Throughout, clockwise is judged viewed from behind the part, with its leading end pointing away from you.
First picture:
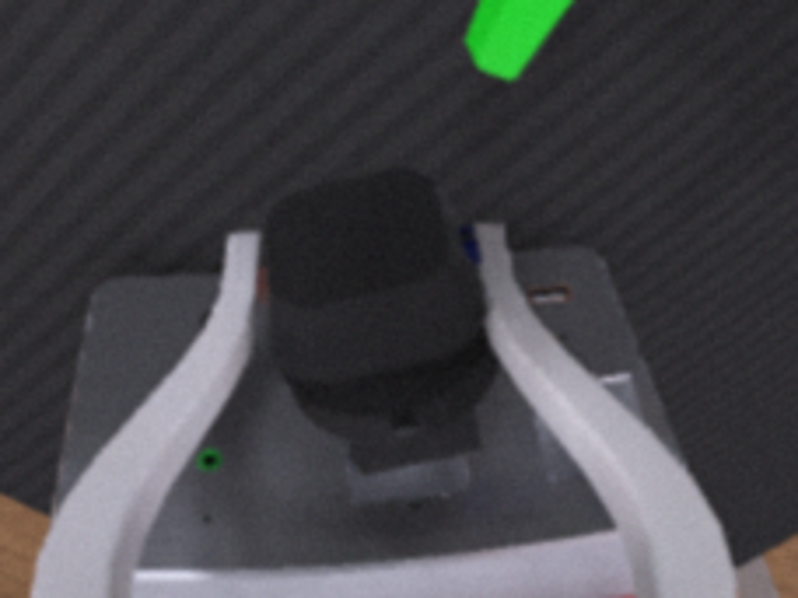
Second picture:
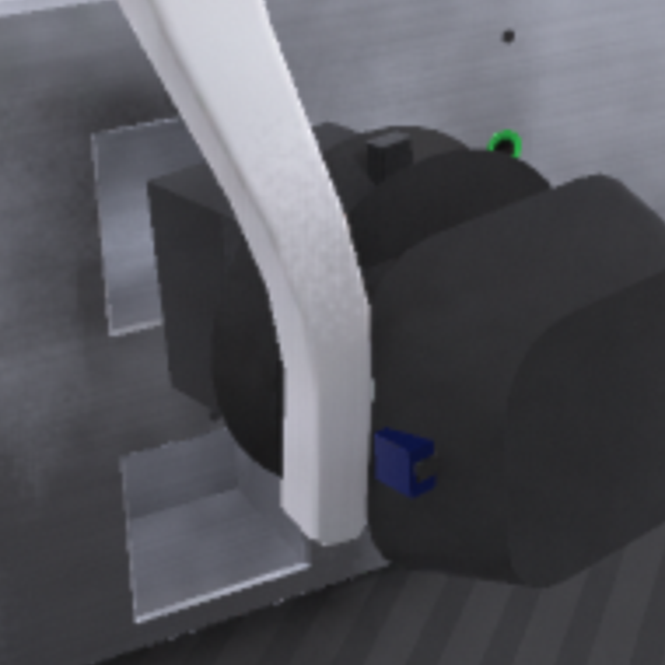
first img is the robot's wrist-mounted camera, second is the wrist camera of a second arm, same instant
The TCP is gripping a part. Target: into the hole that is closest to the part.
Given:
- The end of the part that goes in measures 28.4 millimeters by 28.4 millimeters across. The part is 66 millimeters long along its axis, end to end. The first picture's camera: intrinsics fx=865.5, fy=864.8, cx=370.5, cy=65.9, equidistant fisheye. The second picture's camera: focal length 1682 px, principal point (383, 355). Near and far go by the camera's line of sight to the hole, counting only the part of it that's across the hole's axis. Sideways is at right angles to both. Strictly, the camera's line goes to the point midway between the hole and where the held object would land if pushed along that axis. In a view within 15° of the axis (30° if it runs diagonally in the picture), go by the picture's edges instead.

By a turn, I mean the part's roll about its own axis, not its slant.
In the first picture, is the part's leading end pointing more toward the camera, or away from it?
Away
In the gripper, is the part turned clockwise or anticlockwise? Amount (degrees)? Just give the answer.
Anticlockwise, 4.9°
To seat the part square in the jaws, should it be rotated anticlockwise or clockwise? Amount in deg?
Clockwise, 4.9°
